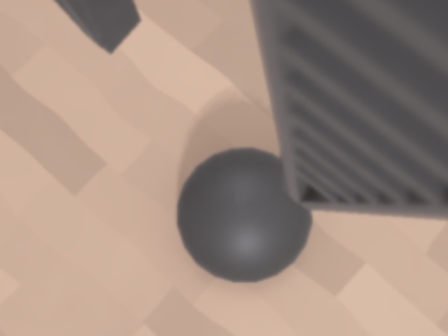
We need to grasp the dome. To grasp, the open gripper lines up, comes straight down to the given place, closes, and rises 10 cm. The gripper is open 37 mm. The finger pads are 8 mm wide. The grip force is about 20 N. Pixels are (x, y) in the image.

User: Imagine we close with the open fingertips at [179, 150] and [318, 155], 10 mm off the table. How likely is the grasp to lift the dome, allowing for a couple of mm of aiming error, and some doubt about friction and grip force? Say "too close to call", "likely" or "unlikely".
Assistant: unlikely
